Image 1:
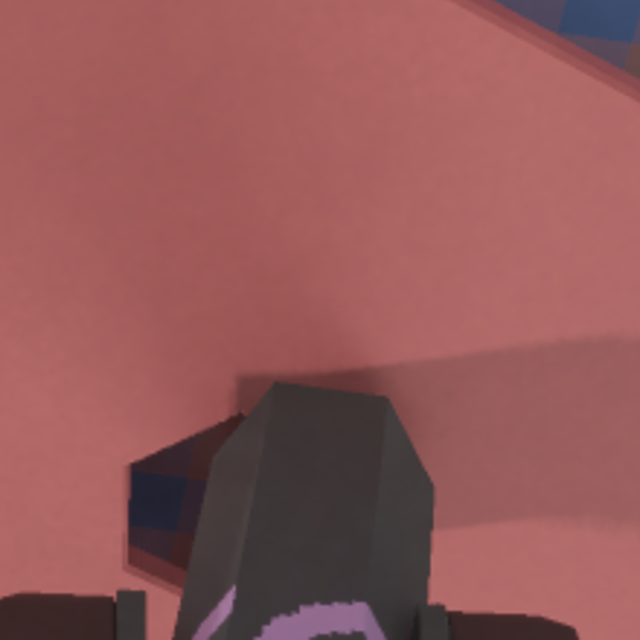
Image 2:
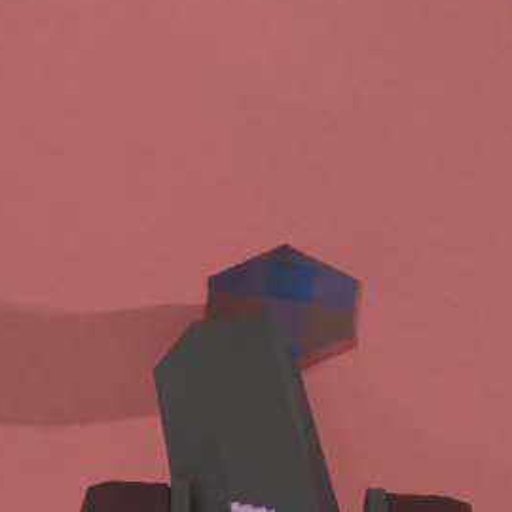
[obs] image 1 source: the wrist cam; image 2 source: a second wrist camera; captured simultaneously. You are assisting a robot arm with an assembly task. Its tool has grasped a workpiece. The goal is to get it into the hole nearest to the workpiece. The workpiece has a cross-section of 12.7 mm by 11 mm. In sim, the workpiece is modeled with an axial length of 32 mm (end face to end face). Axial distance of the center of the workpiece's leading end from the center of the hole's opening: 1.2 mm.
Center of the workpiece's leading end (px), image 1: (323, 472)
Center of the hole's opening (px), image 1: (238, 519)
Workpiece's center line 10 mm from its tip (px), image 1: (308, 579)
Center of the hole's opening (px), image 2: (281, 316)
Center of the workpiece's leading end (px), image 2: (225, 365)
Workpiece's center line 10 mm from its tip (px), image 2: (246, 457)
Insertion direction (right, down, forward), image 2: [0.03, -0.46, 0.89]
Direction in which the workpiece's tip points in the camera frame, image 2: [-0.14, -0.54, 0.83]
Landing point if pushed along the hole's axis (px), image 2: (225, 355)
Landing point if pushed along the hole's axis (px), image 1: (321, 458)

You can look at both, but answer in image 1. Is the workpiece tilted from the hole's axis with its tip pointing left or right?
Right

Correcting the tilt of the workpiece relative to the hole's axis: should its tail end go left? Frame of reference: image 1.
No

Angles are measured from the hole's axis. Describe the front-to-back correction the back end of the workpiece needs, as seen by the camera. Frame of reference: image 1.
Leaning away from the camera

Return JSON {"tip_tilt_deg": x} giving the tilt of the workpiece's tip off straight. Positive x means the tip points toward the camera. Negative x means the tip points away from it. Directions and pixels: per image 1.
{"tip_tilt_deg": -7}

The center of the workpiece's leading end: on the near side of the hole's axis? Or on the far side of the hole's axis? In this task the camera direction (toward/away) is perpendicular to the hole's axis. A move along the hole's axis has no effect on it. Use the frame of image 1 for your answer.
Near side
